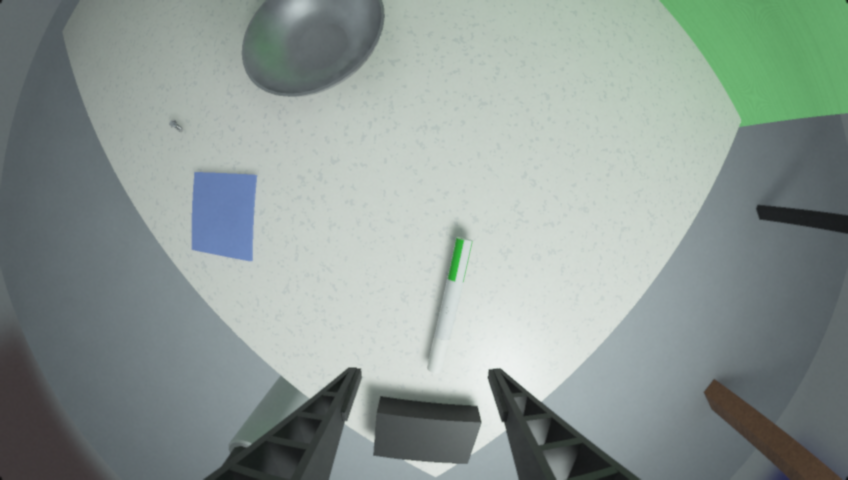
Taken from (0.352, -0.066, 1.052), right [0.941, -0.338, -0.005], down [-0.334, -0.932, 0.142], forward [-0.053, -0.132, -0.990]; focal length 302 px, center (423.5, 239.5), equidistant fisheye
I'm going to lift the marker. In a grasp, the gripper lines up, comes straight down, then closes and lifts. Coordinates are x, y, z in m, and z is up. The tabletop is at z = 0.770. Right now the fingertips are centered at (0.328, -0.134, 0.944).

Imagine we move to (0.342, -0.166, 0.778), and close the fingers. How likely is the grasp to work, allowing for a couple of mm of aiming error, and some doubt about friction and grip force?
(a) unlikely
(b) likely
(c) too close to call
c

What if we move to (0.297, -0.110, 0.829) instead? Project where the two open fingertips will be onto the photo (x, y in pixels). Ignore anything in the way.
(344, 275) and (411, 276)

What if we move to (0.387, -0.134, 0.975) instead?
(521, 371) and (650, 351)

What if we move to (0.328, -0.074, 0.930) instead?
(315, 236) and (440, 237)

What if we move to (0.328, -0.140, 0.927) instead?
(373, 363) and (484, 363)

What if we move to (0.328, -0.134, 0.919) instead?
(371, 345) and (478, 346)

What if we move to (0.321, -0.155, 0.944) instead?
(369, 411) and (485, 411)

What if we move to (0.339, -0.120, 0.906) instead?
(385, 305) and (487, 305)

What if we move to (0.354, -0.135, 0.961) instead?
(421, 383) and (560, 374)
